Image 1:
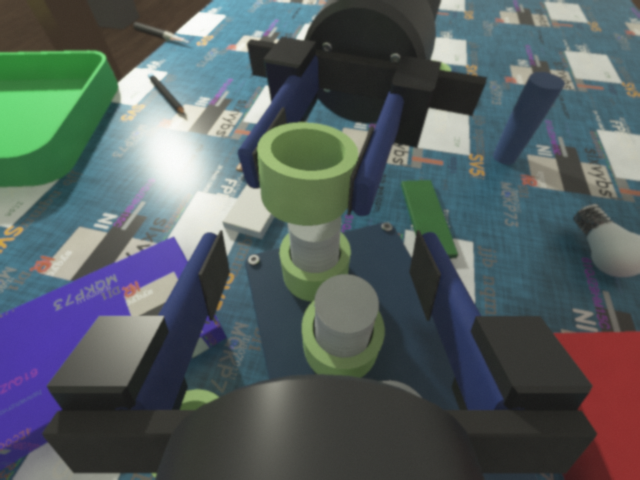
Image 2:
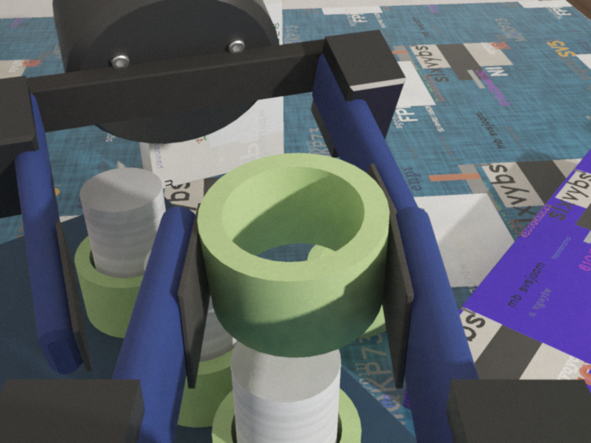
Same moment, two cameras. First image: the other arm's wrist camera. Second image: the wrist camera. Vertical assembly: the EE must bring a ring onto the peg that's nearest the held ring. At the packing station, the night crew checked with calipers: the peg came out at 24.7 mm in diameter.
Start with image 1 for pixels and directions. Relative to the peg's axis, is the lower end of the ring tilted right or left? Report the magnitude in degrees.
5° left
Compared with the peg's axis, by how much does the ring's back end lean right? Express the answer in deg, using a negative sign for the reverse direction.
5
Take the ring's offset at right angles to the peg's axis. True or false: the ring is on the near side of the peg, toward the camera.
True
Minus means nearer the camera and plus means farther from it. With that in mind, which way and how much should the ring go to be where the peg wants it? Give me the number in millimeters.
+1.8 mm
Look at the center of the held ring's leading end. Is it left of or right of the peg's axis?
Left
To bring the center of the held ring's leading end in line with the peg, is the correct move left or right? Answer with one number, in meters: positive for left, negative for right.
-0.0035
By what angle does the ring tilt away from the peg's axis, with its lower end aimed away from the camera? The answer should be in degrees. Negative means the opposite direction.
-5
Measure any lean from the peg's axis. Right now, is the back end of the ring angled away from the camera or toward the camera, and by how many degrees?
Away from the camera, 5 degrees
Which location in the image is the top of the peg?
(314, 220)
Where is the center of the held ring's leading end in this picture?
(305, 194)
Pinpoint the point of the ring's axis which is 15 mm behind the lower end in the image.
(307, 164)
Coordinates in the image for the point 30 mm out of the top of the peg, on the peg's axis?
(313, 170)
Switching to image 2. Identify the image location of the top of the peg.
(285, 358)
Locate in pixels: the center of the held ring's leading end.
(297, 288)
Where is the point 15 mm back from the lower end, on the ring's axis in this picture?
(294, 237)
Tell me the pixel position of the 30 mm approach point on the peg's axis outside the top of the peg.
(284, 254)
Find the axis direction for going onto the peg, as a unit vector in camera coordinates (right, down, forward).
[0.00, 0.81, 0.59]
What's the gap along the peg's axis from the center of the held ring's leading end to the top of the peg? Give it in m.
0.0184 m
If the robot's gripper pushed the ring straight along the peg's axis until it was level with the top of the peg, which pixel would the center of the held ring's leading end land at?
(297, 349)
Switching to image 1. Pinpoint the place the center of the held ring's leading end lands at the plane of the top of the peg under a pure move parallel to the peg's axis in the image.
(307, 223)
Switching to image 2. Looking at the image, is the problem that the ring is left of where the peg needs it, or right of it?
It's right of it.
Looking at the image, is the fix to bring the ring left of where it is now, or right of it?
The fix is to bring it left.
